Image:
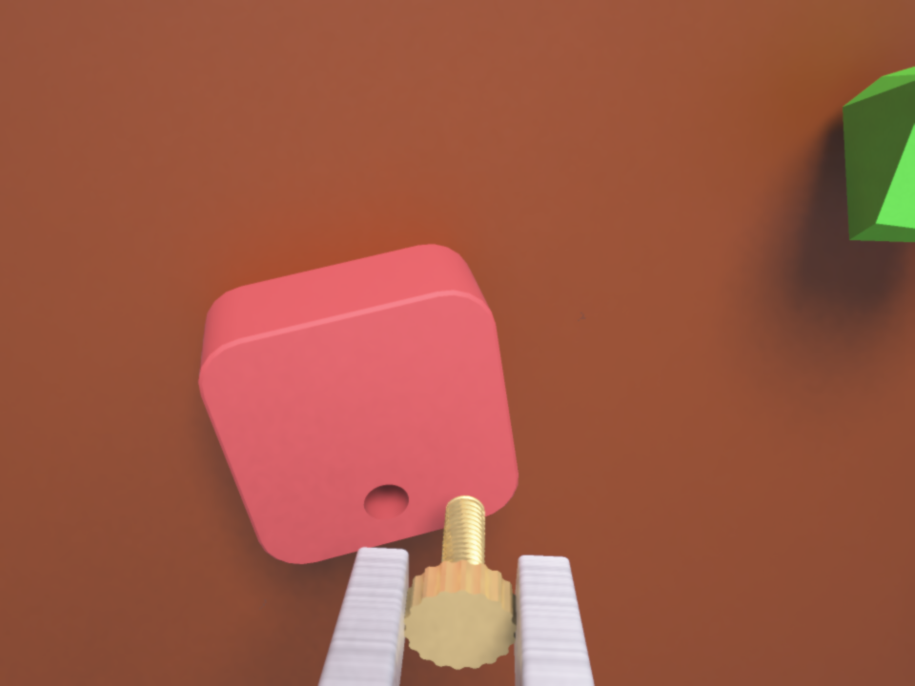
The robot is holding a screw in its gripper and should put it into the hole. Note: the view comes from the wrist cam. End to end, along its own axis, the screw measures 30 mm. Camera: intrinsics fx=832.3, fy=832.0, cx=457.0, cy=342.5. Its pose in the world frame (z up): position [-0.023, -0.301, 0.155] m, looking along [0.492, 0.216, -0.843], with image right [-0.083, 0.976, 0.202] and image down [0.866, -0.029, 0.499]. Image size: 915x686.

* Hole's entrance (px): (386, 502)
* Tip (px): (465, 510)
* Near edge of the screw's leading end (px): (462, 495)
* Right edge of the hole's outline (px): (408, 496)
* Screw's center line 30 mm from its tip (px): (459, 630)
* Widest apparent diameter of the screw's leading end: 39 px
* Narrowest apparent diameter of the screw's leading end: 29 px
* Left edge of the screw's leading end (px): (446, 512)
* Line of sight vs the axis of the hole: 41.5°
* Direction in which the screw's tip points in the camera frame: [0.04, -0.50, 0.86]
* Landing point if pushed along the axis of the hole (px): (454, 477)
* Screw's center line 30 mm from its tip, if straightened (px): (502, 628)
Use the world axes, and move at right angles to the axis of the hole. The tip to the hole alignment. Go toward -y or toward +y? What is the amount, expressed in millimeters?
-y, 14 mm
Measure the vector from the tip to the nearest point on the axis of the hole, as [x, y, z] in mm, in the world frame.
[5.5, -14.2, 0.0]
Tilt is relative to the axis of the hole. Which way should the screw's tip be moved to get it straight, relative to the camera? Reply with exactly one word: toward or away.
toward
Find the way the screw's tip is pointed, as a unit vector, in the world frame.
[-0.01, 0.24, -0.97]
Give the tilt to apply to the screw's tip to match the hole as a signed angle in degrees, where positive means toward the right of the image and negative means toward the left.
-13.5°
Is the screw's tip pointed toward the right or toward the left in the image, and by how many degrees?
Toward the right, 13.5°
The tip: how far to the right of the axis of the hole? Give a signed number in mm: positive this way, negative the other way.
15
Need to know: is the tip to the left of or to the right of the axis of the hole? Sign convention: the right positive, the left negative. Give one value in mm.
15
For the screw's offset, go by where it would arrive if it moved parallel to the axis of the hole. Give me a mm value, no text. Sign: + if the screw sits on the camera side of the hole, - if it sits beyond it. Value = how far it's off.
2
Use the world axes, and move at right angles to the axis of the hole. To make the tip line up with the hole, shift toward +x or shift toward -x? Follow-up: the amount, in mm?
+x, 5 mm
